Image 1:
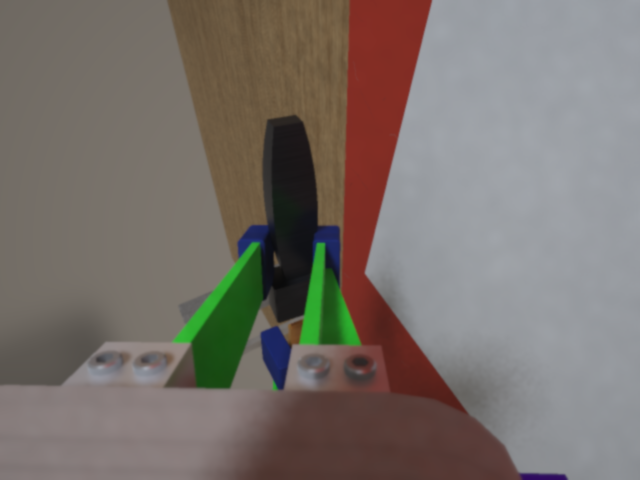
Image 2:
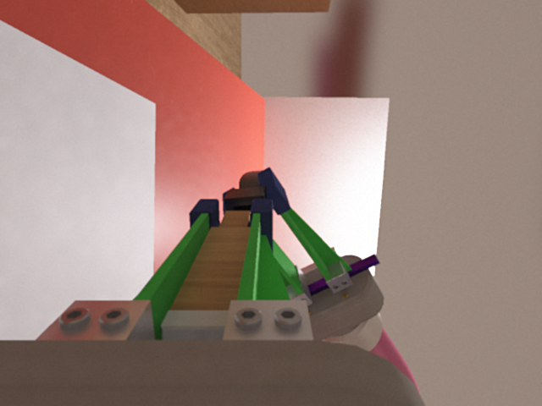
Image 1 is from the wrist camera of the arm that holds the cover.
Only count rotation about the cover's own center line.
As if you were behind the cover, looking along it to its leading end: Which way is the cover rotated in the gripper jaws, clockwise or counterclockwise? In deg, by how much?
25 deg counterclockwise
